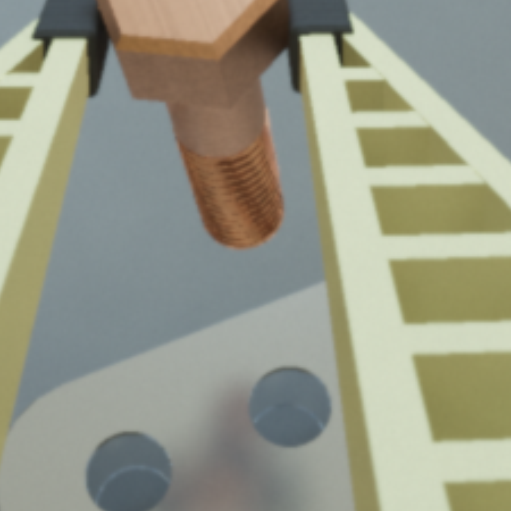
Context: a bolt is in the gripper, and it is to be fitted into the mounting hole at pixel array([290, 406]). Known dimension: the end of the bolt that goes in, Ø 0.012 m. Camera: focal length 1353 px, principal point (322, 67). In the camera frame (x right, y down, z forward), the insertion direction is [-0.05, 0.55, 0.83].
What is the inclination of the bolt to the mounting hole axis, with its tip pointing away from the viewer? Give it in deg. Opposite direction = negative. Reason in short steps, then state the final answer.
Tip at (243, 212)
30 mm back along its center line: (216, 103)
If it were straight, that would be at (243, 99)
The difference has a component of 5.1 px toward the viewer
At about 7.01 px/mm, that's 5.1 / 7.01 = 0.7 mm
Its rear end leans asin(0.7 / 30) = 1° that way, so its tip points away from the viewer
Answer: 1
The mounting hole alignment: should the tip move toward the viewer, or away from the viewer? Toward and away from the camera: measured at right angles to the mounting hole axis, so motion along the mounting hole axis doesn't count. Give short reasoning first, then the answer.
Tip at (243, 212), mounting hole at (290, 406)
Gap along the axis ≈ 40.5 mm
Pushed straight in, it lands at (243, 325)
Its miss has a component of 78.8 px away from the viewer
Scale that way ≈ 5.89 px/mm
Offset = 78.8 / 5.89 = 13.4 mm
Answer: toward
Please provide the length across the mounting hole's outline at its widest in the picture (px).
83 px
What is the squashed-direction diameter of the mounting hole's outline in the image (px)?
80 px
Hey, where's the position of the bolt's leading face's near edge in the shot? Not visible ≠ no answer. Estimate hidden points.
(241, 250)
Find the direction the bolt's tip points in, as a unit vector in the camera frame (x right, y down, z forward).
[0.06, 0.53, 0.85]
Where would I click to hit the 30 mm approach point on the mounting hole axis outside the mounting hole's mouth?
(296, 333)
